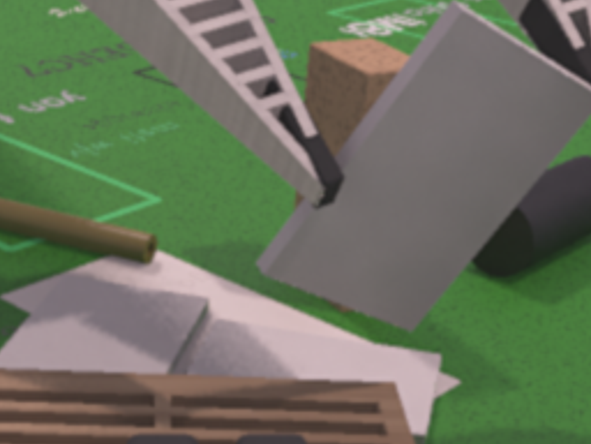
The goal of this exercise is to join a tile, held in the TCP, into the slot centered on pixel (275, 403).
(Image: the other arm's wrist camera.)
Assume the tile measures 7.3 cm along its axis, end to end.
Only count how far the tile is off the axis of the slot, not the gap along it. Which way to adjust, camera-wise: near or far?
Near.

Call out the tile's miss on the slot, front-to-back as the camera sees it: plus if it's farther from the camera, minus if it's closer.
+2.4 mm

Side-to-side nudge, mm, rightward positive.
-12.3 mm

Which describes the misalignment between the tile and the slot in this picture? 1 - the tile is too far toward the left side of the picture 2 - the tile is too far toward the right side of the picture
2

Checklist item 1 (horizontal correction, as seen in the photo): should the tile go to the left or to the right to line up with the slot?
Left

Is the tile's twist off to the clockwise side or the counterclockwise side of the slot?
counterclockwise

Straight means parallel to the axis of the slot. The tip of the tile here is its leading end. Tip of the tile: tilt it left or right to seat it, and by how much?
Right by 30°

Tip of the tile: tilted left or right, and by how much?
Left by 30°
